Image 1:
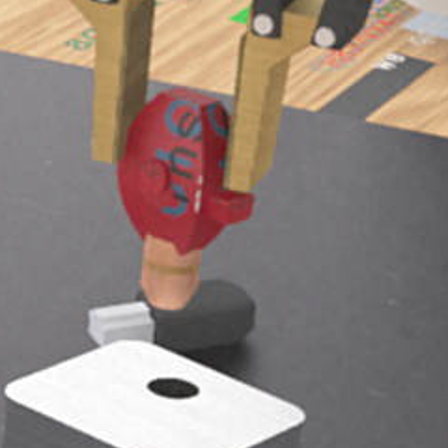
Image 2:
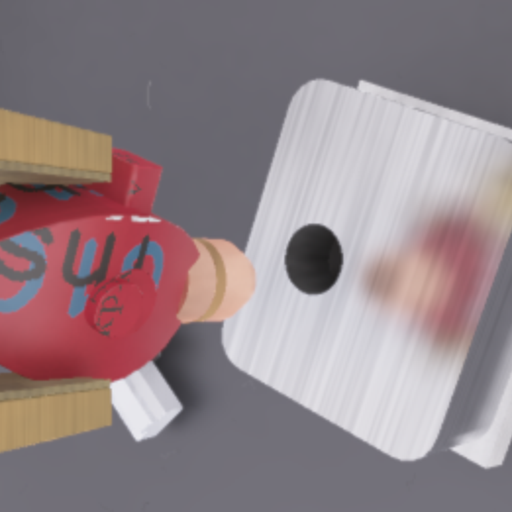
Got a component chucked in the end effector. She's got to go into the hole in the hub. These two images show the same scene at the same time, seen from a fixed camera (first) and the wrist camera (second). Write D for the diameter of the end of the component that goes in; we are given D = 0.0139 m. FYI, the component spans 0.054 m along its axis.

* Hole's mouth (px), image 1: [173, 388]
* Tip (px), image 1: [166, 302]
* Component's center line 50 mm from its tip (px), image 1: [188, 112]
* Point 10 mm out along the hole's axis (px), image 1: [177, 352]
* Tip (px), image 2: [236, 279]
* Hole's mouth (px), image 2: [313, 259]
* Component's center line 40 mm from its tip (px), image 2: [44, 280]
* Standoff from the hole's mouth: 23.0 mm
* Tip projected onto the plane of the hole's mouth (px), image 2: [313, 280]
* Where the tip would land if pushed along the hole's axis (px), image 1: [158, 384]
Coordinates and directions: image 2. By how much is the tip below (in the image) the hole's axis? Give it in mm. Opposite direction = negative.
4.1
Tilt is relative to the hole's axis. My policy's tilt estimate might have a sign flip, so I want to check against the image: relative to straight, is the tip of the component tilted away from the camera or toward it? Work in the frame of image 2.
The tip is tilted toward the camera.
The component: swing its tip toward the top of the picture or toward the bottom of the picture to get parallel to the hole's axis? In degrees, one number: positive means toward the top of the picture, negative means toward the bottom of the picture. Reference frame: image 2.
0
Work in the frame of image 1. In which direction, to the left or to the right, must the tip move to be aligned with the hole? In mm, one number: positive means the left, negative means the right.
-4.0
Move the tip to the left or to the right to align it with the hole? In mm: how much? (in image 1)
Right, 4.0 mm
